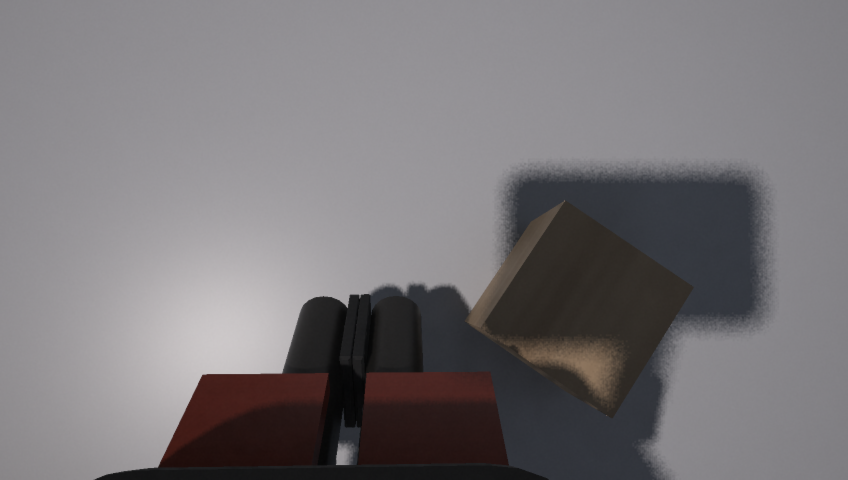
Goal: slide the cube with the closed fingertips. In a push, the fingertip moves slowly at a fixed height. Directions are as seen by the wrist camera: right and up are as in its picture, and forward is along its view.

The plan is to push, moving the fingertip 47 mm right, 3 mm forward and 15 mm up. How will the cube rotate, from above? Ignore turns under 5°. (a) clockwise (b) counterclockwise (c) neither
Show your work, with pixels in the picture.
The push goes from (361, 326) to (569, 258).
In the picture, it goes mostly right.
The center of mass is at (565, 306). Projected to the push's height, it's at (582, 307).
The push's line passes above the center of mass.
Pushing right, above the center of mass, turns it clockwise.
Answer: a

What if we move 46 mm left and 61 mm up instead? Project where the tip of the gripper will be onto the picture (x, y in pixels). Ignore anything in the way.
(155, 51)

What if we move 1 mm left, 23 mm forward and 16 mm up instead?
(366, 253)

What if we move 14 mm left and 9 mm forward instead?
(308, 321)

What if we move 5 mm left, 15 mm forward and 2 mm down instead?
(348, 324)

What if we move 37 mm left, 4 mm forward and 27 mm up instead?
(202, 204)

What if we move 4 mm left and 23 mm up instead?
(343, 221)
